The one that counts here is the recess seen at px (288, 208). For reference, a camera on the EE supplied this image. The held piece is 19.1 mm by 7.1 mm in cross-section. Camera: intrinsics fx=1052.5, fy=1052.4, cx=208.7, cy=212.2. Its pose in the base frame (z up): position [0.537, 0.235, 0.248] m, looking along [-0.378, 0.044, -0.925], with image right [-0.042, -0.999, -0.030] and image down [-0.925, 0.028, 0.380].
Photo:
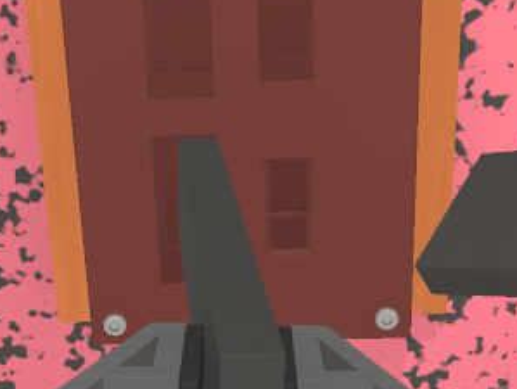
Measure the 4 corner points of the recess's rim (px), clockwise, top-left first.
[268, 164], [307, 163], [307, 250], [270, 251]
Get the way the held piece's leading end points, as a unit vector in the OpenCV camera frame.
[-0.08, -0.34, 0.94]
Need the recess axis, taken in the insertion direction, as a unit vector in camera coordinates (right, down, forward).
[0.03, -0.38, 0.92]
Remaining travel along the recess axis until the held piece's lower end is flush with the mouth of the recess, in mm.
25 mm
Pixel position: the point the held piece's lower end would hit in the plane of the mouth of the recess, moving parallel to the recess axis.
[202, 145]
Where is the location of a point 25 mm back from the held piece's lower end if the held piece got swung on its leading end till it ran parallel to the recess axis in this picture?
[191, 243]
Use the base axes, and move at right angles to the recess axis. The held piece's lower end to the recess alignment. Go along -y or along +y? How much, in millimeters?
18 mm -y
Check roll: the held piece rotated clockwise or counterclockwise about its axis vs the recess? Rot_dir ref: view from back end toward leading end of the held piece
clockwise
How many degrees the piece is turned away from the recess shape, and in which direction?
2.6° clockwise
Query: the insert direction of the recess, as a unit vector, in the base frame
[0.00, 0.00, -1.00]
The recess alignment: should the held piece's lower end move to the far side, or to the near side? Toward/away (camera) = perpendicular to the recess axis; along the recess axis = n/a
far side
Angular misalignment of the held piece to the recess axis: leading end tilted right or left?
left
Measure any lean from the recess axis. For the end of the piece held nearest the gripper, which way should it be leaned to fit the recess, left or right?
left
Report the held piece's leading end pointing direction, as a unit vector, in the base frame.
[-0.04, 0.11, -0.99]
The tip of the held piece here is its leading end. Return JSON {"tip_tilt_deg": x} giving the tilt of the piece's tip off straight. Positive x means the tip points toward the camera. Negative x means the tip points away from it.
{"tip_tilt_deg": -2.3}
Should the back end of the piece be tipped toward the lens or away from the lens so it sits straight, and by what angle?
Away from the lens, 2.3°
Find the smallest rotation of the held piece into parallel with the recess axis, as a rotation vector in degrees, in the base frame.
[-6, -2, 0]
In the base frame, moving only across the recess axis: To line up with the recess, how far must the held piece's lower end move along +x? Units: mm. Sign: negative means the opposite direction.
-14
